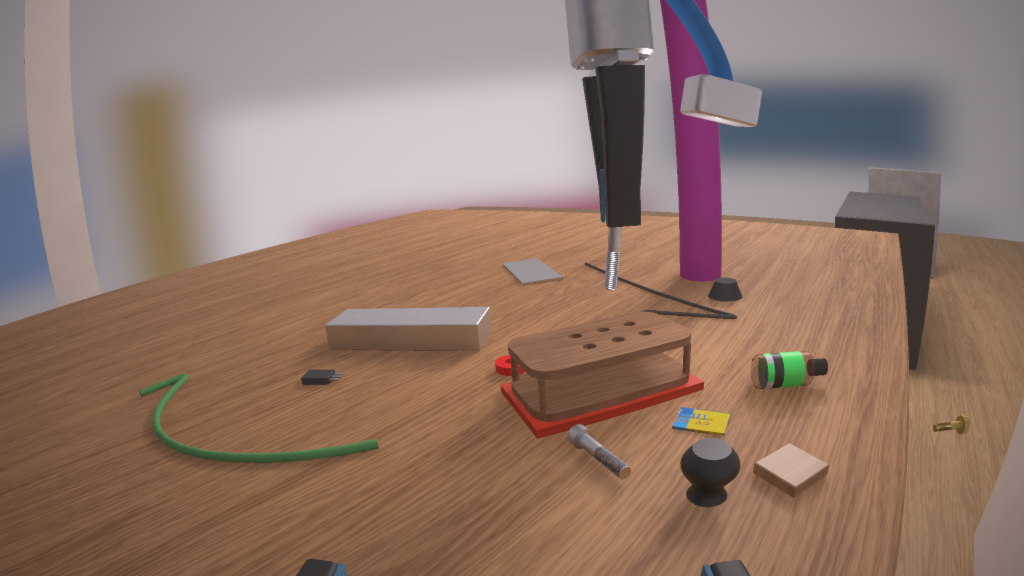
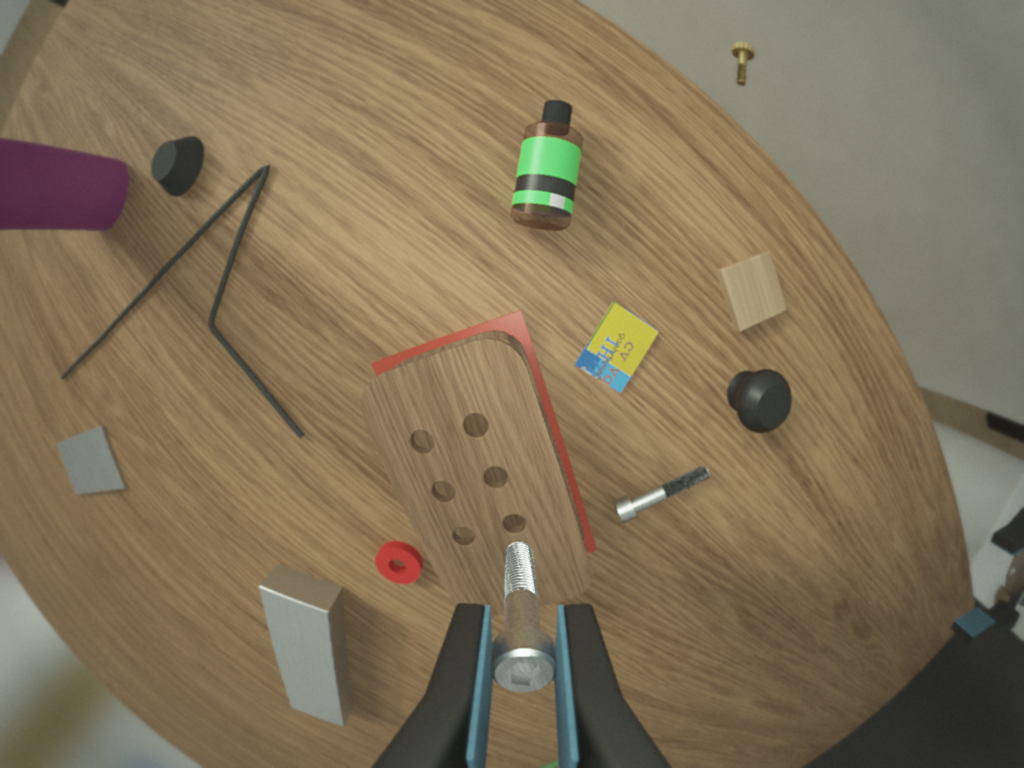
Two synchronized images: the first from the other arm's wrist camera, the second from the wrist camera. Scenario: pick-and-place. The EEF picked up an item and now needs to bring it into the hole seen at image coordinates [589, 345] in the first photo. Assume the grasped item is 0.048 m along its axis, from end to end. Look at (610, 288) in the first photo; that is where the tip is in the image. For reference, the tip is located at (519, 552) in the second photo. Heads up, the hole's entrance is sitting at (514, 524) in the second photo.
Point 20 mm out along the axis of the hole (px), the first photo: (588, 315)
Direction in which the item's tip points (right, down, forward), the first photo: [-0.03, 0.95, 0.30]
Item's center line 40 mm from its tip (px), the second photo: (523, 647)
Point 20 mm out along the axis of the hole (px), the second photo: (512, 555)
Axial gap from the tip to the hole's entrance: 3.7 cm
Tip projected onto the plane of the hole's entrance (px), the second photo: (520, 492)
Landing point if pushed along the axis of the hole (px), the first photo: (611, 345)
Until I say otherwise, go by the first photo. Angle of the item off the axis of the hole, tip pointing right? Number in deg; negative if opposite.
-7
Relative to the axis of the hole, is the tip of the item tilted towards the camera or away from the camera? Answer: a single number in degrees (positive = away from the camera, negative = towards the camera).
1
